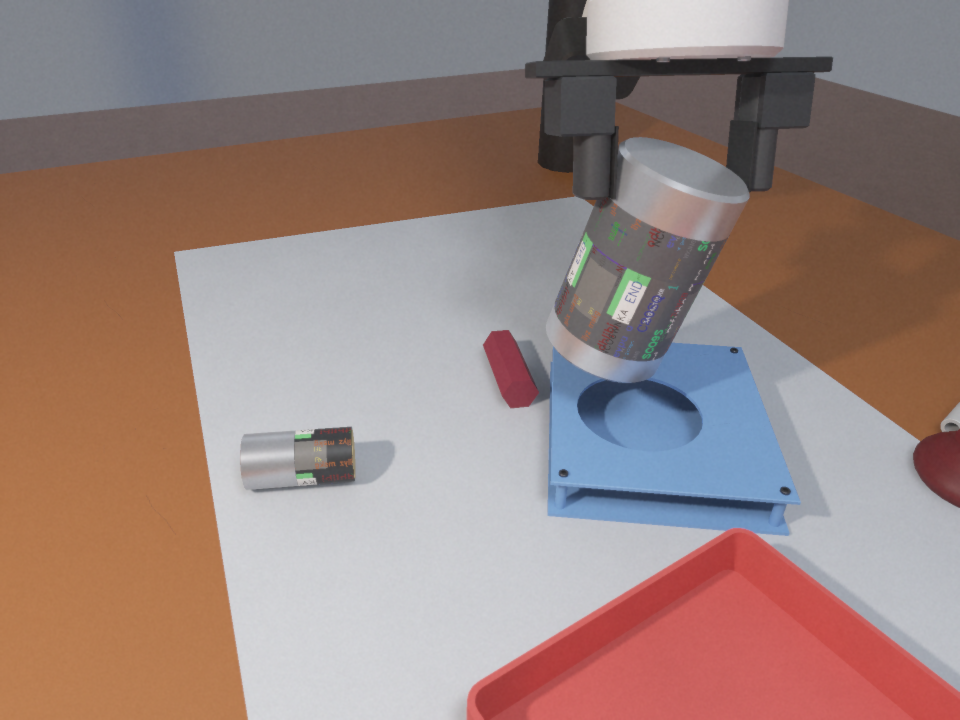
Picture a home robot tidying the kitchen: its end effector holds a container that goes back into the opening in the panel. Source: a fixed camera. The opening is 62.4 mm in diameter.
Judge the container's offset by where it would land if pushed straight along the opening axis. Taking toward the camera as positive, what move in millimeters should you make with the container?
11.1 mm
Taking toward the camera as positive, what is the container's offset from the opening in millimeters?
-11.1 mm
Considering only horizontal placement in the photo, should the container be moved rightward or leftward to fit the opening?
It should be moved rightward.
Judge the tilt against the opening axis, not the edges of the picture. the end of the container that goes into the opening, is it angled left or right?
left
